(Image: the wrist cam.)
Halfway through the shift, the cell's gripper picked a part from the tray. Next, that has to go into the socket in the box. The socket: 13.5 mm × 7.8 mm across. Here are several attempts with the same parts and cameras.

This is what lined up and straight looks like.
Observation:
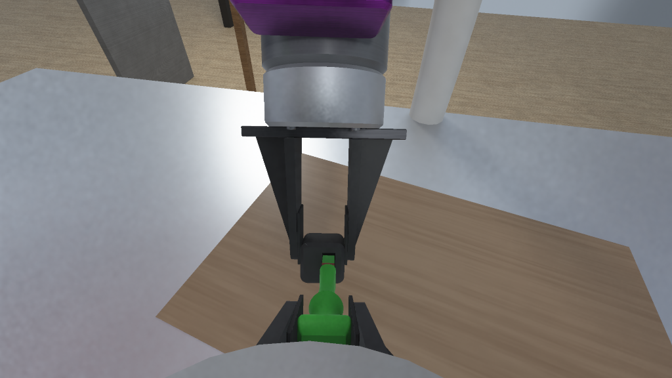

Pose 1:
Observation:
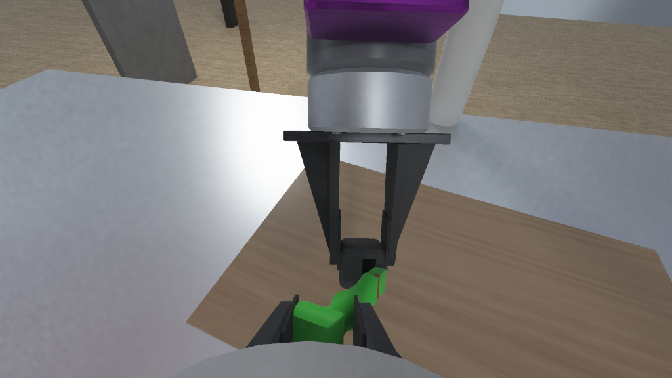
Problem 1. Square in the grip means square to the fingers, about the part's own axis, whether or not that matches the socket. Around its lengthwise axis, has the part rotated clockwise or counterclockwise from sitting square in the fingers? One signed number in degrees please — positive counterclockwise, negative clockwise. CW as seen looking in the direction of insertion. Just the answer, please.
-2
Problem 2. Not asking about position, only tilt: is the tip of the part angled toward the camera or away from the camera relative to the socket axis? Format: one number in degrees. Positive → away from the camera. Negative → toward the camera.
16
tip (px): (381, 277)
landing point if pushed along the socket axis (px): (379, 273)
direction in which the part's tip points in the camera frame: [0.48, -0.04, 0.87]

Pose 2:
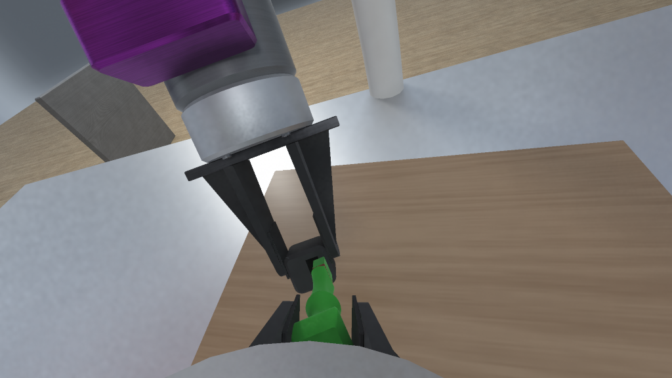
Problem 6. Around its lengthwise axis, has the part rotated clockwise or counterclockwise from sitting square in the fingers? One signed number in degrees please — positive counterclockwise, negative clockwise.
23
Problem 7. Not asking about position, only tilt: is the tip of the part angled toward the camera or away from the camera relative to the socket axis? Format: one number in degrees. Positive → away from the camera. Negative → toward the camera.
2
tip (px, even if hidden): (322, 266)
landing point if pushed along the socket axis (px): (322, 265)
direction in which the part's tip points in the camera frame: [-0.06, -0.13, 0.99]

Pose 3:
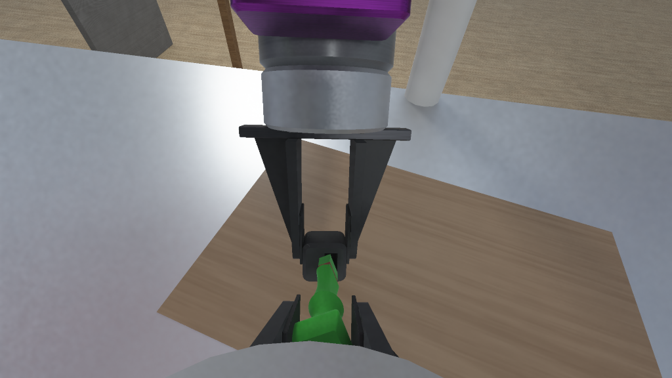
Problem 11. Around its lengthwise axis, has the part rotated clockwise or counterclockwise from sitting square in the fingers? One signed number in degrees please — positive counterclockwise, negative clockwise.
22
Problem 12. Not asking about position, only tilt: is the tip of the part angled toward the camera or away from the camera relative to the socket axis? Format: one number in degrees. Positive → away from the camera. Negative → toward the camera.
6
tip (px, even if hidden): (328, 263)
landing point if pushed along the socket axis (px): (328, 262)
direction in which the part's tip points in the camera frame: [0.00, -0.16, 0.99]

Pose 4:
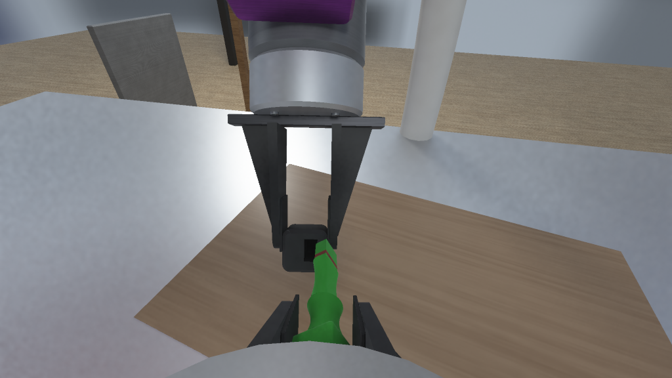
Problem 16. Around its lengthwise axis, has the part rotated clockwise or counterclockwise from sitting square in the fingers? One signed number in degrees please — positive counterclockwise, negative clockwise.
30
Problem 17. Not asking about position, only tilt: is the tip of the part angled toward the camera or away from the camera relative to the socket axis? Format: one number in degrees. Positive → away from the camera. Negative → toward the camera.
-19
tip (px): (326, 247)
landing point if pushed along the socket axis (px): (326, 246)
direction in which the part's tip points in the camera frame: [-0.02, -0.37, 0.93]

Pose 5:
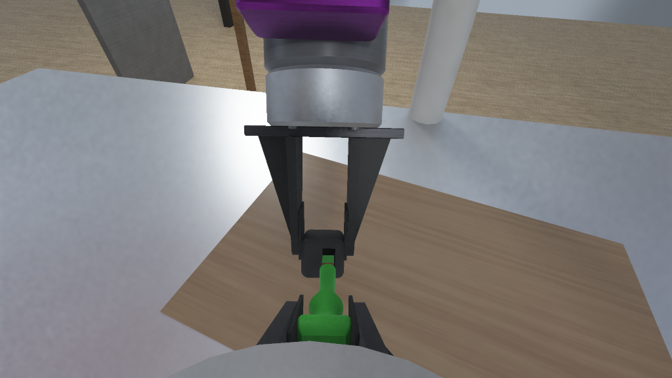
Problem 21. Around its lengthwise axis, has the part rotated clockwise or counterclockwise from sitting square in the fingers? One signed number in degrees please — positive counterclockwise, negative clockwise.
0
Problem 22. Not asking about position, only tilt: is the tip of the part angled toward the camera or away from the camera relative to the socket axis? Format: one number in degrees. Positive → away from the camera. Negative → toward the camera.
0
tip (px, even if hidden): (328, 263)
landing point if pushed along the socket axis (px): (328, 259)
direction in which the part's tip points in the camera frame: [-0.01, -0.17, 0.99]

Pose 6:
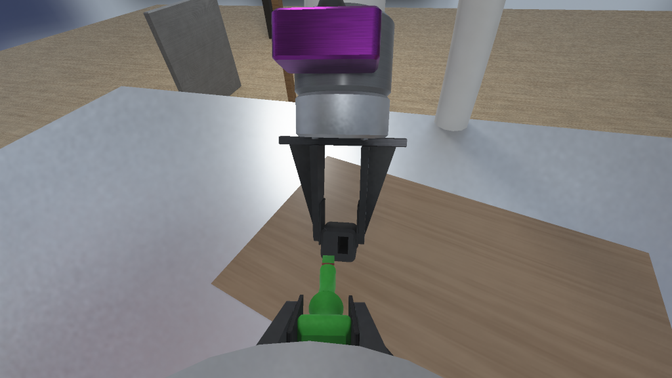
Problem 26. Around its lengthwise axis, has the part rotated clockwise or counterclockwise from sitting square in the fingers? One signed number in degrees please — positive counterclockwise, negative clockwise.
0
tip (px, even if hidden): (328, 263)
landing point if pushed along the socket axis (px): (337, 240)
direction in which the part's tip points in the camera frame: [0.00, -0.16, 0.99]
